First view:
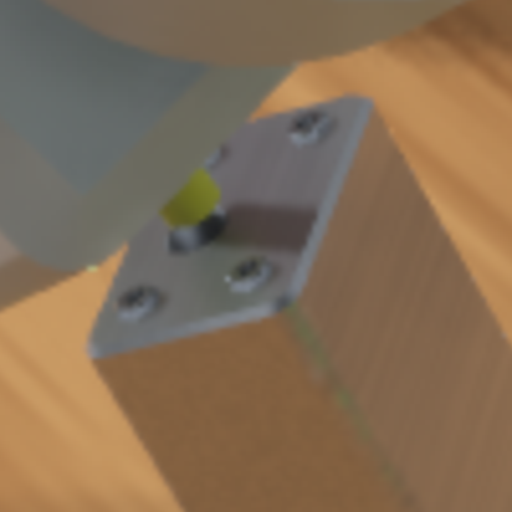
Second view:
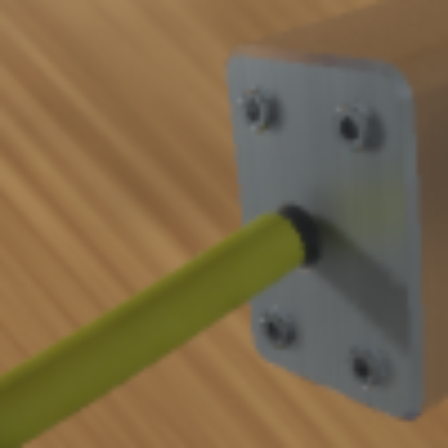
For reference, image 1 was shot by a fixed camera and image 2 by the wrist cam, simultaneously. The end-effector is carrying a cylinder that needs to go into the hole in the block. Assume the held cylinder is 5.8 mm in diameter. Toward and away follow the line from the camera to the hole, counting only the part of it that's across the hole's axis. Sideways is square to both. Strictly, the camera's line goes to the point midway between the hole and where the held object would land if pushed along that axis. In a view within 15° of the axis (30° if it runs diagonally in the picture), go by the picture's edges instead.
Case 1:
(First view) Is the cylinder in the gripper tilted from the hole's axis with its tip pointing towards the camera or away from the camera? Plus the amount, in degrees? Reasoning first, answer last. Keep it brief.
If it were straight, the cylinder would be seen about 61° from end-on
It's seen about 54° from end-on
Its back end leans 61 - 54 = 7° towards the camera, so its tip points away from the camera
Answer: 7° away
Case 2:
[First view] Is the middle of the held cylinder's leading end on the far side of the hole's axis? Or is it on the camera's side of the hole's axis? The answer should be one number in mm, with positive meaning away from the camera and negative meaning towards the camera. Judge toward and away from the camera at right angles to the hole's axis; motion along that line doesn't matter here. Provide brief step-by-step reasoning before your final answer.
The first view: tip at (192, 205), hole at (196, 231)
The second view: tip at (280, 240), hole at (296, 237)
Let g be the gap along the axis, d the offset away from the first view's camera, and s the offset to the right in the first view
s ≈ 0.9 mm
In the first view it looks 2.3 mm out along the axis: 0.88 g + 0.48 d = 2.3
In the second view it looks -0.3 mm across the axis (down is positive): -1.0 d - 0.07 s = -0.3
Solving: g = 2.5 mm, d = 0.2 mm
Answer: 0.2
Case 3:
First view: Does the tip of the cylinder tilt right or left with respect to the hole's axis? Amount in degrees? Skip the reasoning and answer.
5° right
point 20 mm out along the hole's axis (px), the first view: (100, 69)
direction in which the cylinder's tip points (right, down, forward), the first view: [0.38, 0.71, 0.60]
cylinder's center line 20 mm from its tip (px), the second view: (109, 351)
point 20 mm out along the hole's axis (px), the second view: (123, 312)
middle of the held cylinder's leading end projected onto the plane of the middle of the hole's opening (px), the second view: (300, 231)
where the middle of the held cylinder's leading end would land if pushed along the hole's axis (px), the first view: (204, 225)
